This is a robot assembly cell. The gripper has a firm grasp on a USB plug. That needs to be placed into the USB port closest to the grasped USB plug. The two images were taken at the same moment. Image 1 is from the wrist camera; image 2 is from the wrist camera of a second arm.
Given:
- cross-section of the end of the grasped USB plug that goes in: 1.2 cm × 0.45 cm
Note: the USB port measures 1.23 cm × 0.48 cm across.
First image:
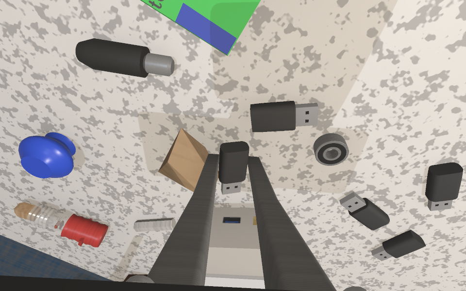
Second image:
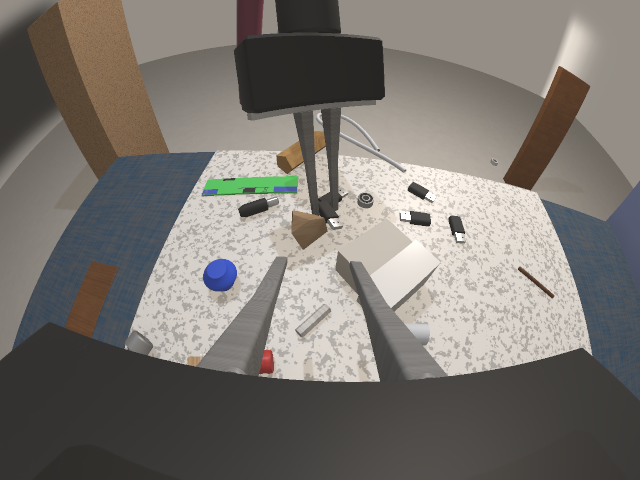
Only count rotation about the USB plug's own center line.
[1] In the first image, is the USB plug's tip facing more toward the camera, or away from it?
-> away
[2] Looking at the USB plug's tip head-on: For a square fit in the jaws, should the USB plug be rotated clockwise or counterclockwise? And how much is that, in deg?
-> counterclockwise, 15.5°
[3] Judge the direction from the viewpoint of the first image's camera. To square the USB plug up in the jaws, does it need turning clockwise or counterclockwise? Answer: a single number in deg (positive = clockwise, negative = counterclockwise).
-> 15.5
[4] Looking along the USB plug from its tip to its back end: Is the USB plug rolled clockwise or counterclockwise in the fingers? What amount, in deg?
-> clockwise, 15.5°
